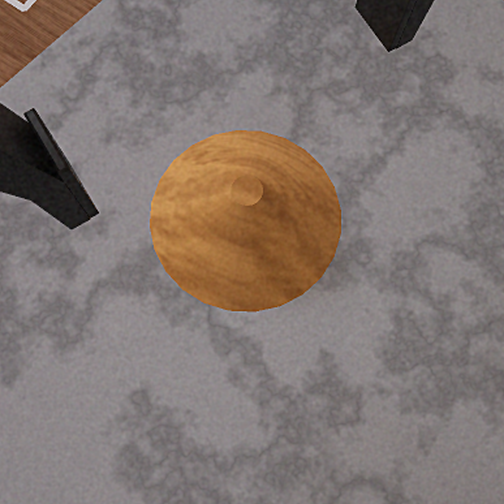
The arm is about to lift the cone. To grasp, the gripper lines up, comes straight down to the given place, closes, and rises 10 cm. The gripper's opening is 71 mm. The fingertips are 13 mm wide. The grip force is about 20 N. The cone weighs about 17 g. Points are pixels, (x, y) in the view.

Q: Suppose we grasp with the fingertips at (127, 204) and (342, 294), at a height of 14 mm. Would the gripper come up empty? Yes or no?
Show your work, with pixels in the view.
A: Way in: clear.
The fingers overlap it by 5 mm from their tips.
They meet a corner or a slope.
That's too steep for friction to hold.
Answer: Yes
